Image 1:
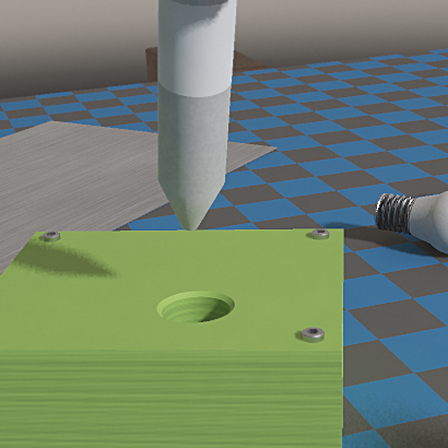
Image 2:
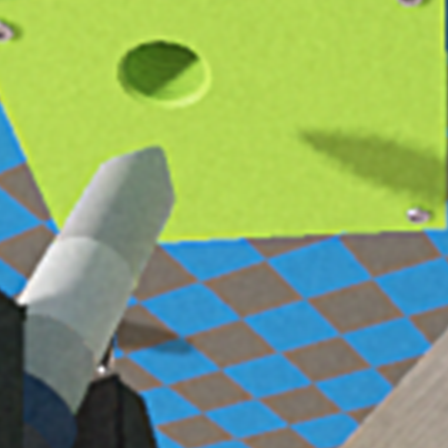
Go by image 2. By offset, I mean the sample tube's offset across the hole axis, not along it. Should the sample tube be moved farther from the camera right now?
No

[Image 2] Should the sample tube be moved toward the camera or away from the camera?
toward the camera

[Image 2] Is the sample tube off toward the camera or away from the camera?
away from the camera

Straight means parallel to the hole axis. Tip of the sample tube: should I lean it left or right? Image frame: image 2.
Left.

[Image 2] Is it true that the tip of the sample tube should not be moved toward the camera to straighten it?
No

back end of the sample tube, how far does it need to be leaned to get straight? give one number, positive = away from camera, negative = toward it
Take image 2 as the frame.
+15°

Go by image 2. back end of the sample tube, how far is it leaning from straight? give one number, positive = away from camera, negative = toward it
-15°
